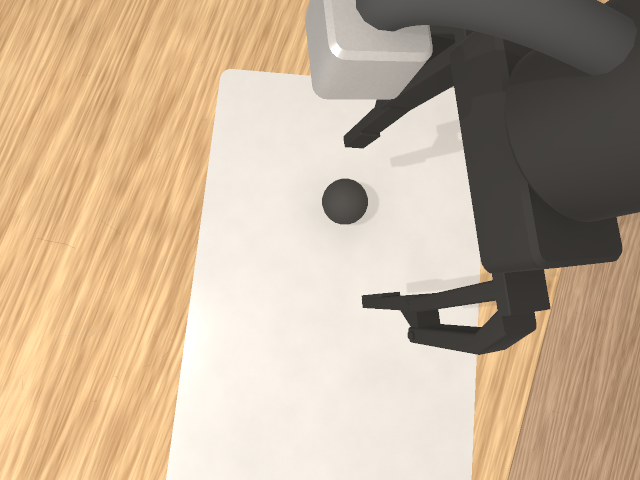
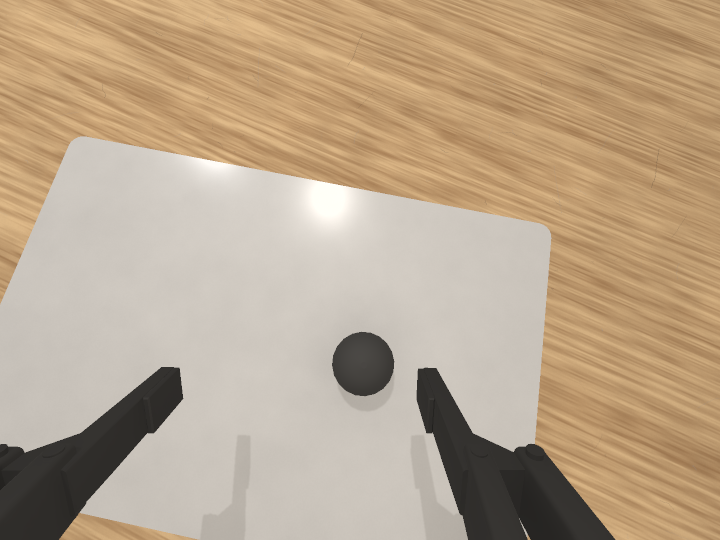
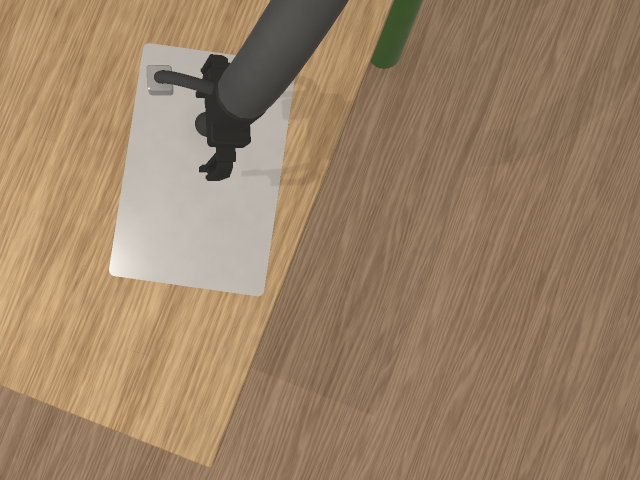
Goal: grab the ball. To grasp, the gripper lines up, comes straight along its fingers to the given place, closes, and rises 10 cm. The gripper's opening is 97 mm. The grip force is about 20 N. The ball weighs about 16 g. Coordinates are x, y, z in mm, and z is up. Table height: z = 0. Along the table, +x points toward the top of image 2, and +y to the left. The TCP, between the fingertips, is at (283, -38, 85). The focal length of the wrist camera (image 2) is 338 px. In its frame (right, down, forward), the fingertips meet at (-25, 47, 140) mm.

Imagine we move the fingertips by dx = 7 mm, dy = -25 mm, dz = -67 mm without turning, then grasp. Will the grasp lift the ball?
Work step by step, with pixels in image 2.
Open fingertips: (279, 358) and (437, 358)
Their height above the table: 18 mm
Way in: clear.
The fingers overlap it by 21 mm from their tips.
Width at the pads: 37 mm
Once gripped, the pads press on it head-on.
Weight: about 16 g
Center of mass: (363, 363)
The pads can hold that.
Answer: Yes

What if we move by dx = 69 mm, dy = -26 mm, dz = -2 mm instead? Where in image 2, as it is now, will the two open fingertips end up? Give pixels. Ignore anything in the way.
(257, 225) and (465, 227)

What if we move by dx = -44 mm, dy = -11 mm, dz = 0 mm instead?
(197, 502) and (448, 502)

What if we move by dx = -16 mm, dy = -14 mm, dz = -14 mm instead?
(224, 418) and (442, 418)

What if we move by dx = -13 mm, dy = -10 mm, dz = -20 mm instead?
(221, 407) and (430, 408)

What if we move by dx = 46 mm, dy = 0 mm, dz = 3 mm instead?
(190, 271) and (414, 273)

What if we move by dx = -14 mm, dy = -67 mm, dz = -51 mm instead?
(347, 398) and (521, 398)

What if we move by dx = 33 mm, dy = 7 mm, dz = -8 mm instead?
(184, 305) and (397, 306)
